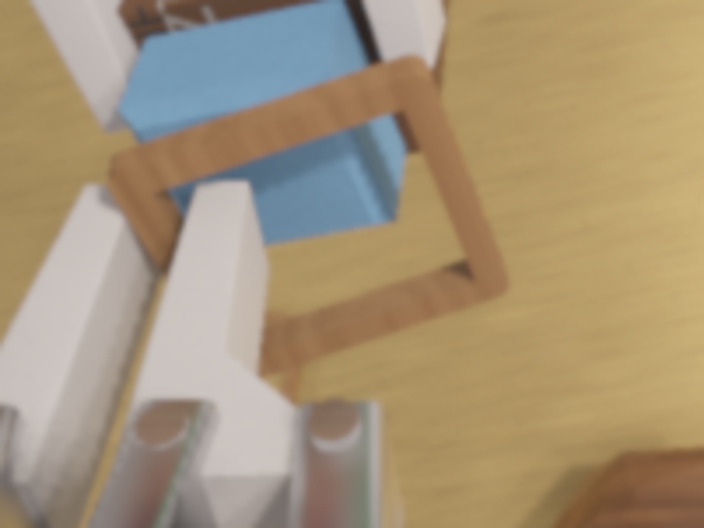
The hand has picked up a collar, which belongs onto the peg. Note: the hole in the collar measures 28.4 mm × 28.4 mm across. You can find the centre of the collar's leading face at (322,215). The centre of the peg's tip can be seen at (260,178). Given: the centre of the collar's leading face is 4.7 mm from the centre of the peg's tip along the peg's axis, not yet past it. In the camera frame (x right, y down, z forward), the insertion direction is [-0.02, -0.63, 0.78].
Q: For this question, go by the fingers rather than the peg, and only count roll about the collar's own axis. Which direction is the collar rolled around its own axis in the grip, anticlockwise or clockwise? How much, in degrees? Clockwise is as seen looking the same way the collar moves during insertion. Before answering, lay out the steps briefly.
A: Across its leading end, its midline runs from (175,264) to (467,166)
Square in the fingers, that would run from (164,240) to (473,191)
So it's rolled about 13° anticlockwise
So: anticlockwise, 13 degrees
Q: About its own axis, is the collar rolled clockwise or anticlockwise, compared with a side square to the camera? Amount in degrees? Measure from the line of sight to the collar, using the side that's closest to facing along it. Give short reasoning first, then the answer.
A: Across its leading end, its midline runs from (175,264) to (467,166)
Square to the camera, that would run from (163,234) to (473,197)
So it's rolled about 16° anticlockwise
So: anticlockwise, 16 degrees
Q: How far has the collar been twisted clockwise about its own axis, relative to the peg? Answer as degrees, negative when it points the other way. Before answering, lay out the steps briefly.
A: Across its leading end, its midline runs from (175,264) to (467,166)
Matched to the peg, that would run from (175,264) to (467,166)
So it's rolled about 0°
So: 0
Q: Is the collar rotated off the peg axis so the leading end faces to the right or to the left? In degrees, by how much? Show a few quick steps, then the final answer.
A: Leading end at (322,215)
10 mm back along its center line: (328,274)
If it were straight, that would be at (310,278)
The difference has a component of 16.3 px to the right
At about 9.11 px/mm, that's 16.3 / 9.11 = 1.8 mm
Its tail end leans asin(1.8 / 10) = 10° that way, so its leading end points to the left
So: left, 10 degrees
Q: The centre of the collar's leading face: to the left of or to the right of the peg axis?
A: right
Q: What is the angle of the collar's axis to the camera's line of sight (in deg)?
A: 41 degrees
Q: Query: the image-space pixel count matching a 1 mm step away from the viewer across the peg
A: 6.0
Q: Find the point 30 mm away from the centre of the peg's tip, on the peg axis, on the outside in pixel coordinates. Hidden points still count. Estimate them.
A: (208,383)
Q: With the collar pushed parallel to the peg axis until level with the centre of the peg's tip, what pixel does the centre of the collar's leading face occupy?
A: (327,187)
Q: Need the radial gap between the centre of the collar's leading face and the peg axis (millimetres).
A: 8.0 mm
